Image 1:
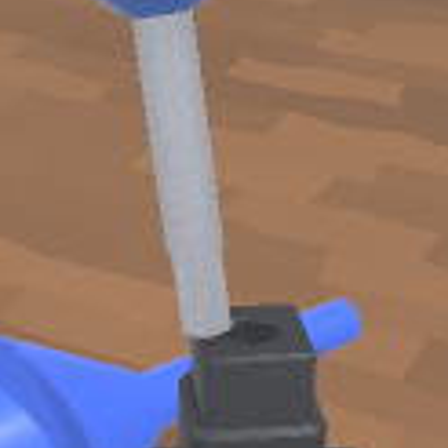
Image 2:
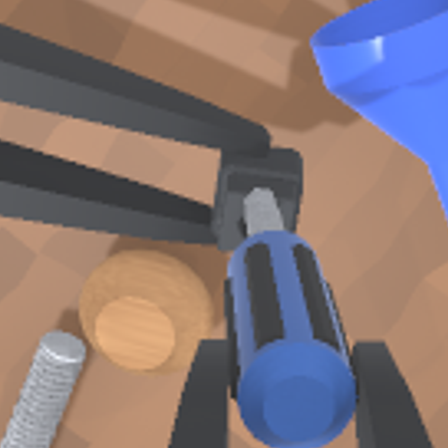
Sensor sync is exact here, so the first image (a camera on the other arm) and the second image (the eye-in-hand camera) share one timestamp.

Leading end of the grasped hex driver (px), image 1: (206,328)
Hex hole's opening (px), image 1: (251,329)
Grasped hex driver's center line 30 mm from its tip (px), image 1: (170,72)
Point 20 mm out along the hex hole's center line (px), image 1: (254,164)
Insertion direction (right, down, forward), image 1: [0.00, 0.91, 0.42]
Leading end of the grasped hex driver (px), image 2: (260,202)
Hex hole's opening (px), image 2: (256,226)
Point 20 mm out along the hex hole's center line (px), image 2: (254,273)
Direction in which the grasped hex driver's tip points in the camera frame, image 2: [-0.03, -0.29, 0.96]
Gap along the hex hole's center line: 0.5 mm
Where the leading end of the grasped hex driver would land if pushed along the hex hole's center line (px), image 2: (260,201)
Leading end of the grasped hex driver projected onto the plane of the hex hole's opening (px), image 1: (206,332)
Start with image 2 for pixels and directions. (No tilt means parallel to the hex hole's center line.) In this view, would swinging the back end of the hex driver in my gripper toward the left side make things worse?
No
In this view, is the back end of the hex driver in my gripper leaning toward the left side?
No
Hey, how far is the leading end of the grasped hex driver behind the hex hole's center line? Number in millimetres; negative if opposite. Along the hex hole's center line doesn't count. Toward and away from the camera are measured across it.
-5.1
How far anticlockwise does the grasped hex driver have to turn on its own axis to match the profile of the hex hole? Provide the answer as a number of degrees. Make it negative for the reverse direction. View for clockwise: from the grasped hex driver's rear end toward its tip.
3
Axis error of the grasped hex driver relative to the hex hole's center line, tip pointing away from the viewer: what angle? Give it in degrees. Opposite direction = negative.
7
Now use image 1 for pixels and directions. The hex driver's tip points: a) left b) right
b
